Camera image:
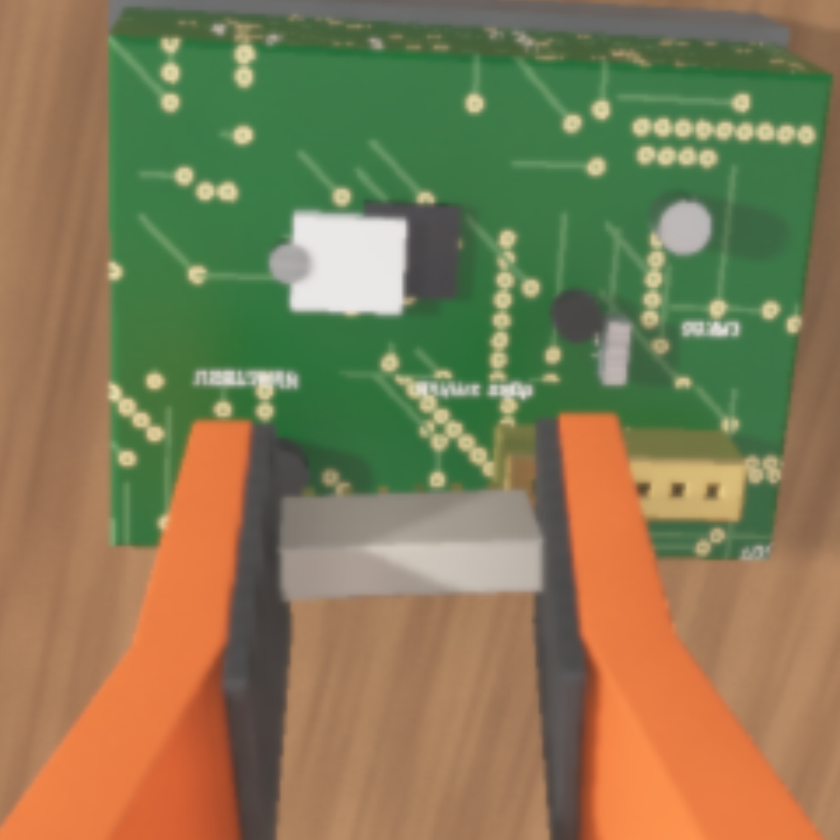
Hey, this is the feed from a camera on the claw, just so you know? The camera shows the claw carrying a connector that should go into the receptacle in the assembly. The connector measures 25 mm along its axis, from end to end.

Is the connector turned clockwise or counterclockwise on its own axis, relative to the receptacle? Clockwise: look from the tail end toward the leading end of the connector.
counterclockwise
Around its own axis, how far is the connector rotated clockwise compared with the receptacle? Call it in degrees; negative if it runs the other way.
-4
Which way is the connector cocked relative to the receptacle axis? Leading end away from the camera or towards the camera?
away
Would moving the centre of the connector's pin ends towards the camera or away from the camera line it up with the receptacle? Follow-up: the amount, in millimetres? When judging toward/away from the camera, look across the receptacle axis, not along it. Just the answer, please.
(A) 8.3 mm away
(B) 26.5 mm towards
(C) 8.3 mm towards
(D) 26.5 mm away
A
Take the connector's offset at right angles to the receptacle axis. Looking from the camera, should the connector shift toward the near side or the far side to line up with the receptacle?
Far side
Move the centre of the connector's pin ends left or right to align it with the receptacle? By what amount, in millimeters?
right, 20.5 mm
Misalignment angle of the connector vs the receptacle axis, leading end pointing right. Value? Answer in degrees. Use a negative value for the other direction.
0
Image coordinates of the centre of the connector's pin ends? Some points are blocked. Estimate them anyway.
[401, 490]
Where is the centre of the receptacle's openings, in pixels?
[626, 489]
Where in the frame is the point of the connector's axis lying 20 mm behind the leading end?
[410, 554]
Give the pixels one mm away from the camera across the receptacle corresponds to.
9.4
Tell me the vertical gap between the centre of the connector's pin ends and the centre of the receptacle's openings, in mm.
1.5 mm
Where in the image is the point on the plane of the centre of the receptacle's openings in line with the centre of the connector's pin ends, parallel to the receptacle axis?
[400, 485]
